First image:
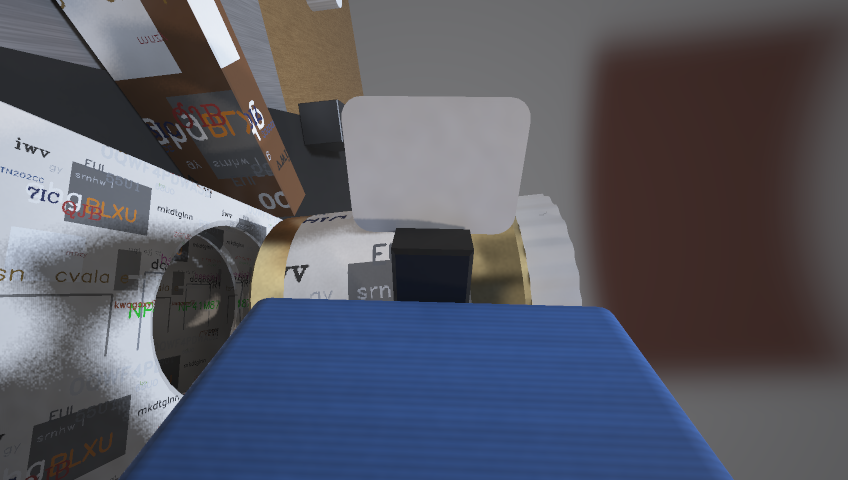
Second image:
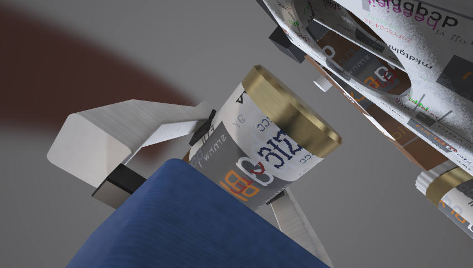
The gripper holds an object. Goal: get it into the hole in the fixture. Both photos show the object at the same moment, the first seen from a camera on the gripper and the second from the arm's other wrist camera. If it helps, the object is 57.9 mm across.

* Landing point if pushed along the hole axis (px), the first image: (231, 300)
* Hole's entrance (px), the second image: (338, 51)
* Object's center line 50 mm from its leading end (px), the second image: (239, 160)

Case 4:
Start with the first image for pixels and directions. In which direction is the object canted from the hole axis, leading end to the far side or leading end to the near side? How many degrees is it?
Far side, 1 degree

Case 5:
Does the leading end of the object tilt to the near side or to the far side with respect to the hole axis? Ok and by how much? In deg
Far side, 1 degree
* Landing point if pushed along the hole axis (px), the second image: (343, 57)
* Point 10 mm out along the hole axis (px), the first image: (261, 306)
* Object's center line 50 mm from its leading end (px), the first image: (434, 285)

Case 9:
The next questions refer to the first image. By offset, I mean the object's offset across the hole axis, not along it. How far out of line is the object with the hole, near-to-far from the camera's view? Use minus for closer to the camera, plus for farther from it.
-2 mm
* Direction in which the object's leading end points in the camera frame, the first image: [-0.99, 0.10, 0.09]
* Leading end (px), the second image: (299, 99)

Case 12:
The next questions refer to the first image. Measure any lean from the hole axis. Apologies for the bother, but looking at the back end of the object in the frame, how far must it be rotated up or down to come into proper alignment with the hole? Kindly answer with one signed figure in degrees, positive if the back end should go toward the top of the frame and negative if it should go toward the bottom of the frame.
-2°

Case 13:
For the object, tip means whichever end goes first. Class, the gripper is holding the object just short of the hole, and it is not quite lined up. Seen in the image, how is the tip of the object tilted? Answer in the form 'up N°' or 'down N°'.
down 2°
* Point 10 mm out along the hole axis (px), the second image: (320, 69)
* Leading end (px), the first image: (298, 297)
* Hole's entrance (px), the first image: (235, 308)

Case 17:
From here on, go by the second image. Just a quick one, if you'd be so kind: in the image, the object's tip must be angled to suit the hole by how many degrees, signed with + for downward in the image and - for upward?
+2°

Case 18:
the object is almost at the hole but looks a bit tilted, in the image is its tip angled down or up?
its tip is angled up.
